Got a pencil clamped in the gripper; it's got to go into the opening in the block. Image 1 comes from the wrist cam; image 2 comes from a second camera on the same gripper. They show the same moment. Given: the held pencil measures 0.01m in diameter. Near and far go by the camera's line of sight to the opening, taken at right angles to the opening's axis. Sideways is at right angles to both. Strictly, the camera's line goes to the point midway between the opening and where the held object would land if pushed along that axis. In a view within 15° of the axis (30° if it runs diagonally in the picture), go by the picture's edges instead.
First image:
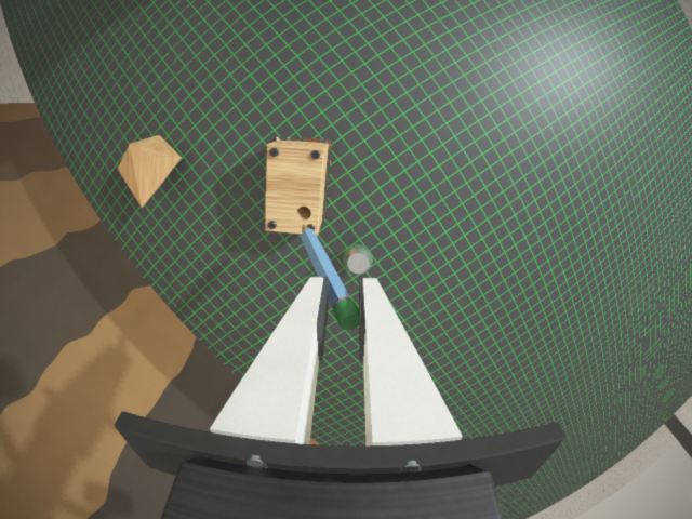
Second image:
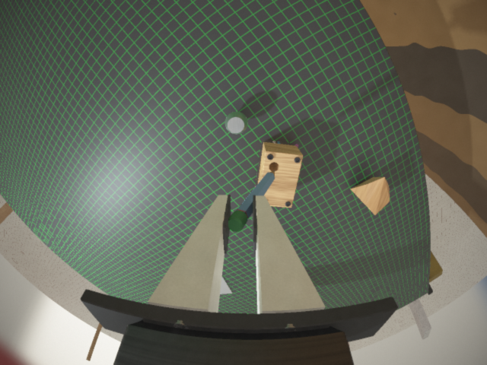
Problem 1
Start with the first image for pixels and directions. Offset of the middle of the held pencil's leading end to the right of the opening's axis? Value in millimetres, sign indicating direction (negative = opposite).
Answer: +3
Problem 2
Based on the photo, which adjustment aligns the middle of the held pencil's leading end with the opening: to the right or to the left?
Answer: left
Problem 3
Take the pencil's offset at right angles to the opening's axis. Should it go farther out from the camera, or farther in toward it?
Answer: Farther in toward the camera, 2 mm.
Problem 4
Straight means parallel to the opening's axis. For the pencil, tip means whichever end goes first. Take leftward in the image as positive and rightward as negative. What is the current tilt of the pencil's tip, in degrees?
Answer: 19°
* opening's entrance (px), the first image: (303, 213)
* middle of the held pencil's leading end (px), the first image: (302, 224)
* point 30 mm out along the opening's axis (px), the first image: (296, 227)
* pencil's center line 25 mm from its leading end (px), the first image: (310, 240)
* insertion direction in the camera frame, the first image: [0.01, -0.44, 0.90]
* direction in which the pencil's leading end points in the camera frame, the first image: [-0.32, -0.47, 0.82]
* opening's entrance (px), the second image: (273, 166)
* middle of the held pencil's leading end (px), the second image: (274, 171)
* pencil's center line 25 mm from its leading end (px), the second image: (267, 179)
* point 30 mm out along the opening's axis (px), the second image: (277, 179)
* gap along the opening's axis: 17 mm
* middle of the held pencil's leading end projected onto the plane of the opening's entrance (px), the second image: (272, 164)
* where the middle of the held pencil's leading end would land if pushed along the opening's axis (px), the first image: (306, 216)
